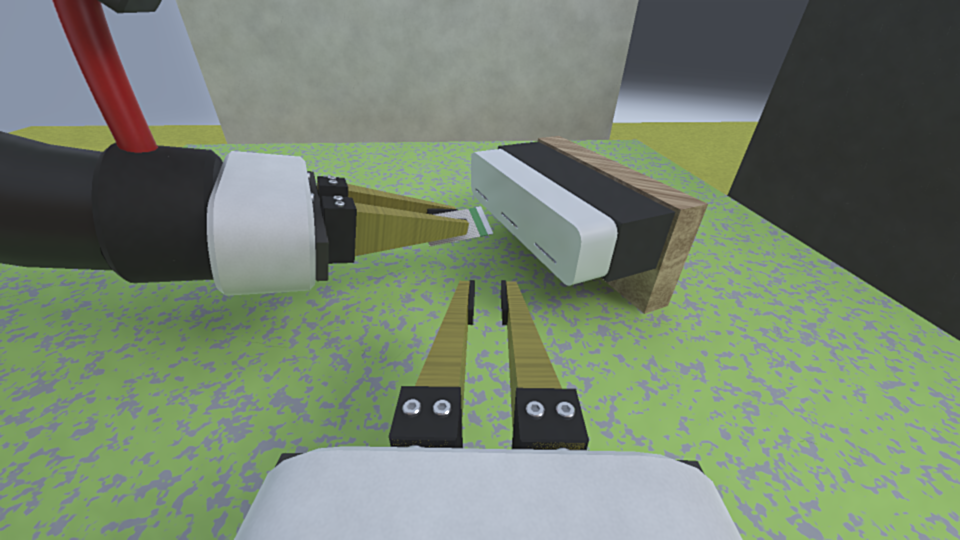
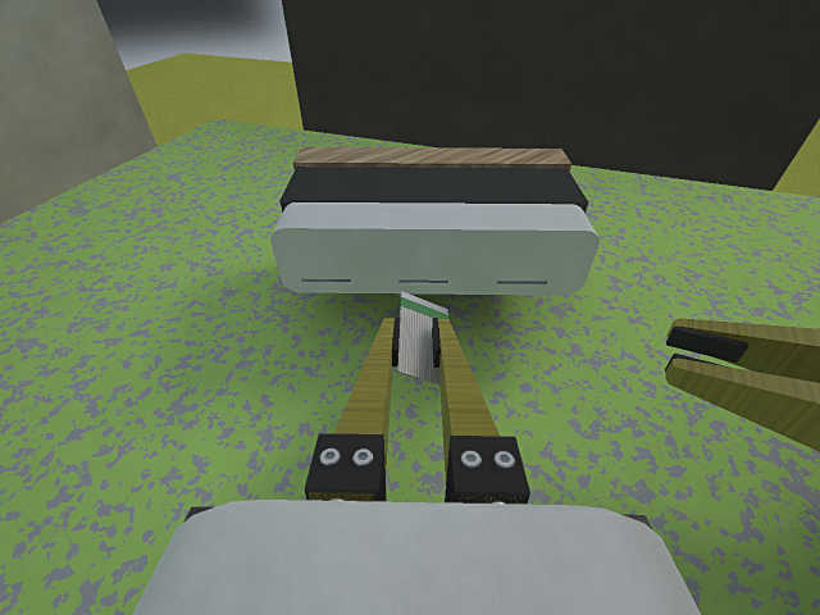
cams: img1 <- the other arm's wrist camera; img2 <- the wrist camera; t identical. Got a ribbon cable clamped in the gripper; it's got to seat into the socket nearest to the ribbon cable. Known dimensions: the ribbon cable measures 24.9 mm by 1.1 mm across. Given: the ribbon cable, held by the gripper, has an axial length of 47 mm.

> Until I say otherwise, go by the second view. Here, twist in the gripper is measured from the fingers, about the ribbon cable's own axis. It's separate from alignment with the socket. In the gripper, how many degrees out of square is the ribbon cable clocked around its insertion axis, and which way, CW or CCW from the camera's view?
27° CW
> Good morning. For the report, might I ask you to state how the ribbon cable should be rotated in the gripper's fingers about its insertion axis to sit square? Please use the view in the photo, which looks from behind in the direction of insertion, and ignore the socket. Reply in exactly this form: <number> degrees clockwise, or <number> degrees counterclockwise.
27 degrees counterclockwise
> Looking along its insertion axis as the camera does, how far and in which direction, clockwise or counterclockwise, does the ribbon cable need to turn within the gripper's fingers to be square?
It needs to turn 27° counterclockwise in the fingers.
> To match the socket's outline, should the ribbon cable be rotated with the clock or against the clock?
against
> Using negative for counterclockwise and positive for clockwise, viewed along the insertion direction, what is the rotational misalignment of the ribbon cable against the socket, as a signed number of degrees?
+27°
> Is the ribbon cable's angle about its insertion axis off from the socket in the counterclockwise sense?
No.
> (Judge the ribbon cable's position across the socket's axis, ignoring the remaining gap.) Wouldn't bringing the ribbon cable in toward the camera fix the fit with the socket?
No
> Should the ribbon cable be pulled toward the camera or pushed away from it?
pushed
